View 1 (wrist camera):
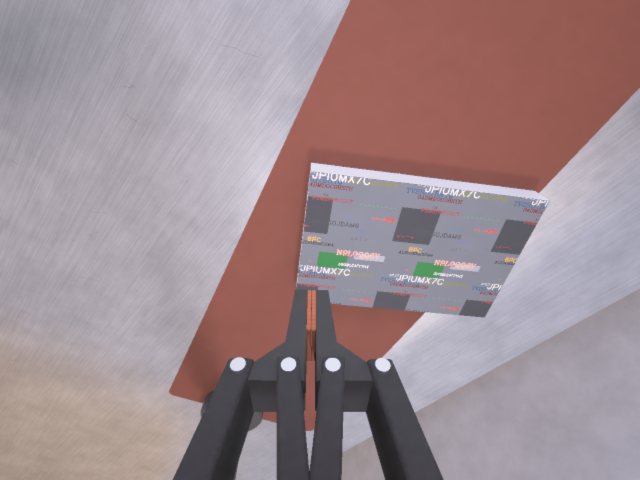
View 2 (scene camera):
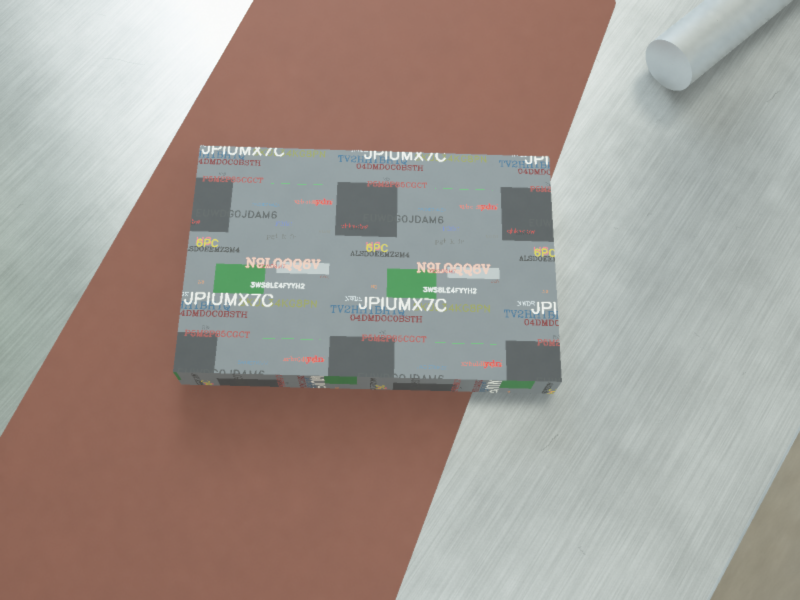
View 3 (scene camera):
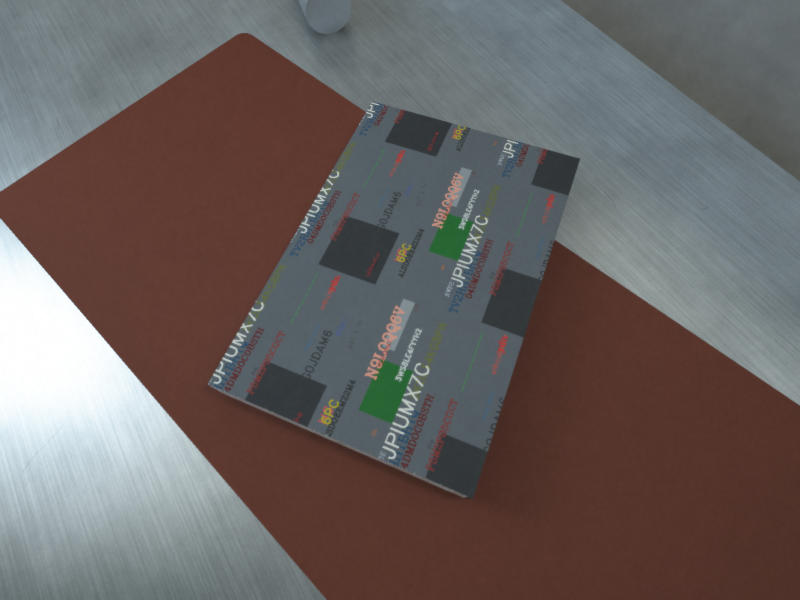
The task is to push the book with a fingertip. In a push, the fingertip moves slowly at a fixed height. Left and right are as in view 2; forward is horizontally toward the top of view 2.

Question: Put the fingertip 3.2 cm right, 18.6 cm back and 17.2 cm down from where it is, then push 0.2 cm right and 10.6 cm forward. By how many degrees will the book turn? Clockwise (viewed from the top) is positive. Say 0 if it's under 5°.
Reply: 26
